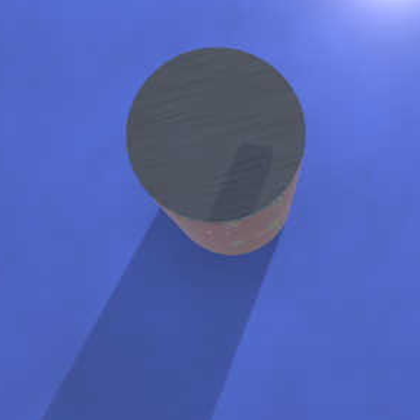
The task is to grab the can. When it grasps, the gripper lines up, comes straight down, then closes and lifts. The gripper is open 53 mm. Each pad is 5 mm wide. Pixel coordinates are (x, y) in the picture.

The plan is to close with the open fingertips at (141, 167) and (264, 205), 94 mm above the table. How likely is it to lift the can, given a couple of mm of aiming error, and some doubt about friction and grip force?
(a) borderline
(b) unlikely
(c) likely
b
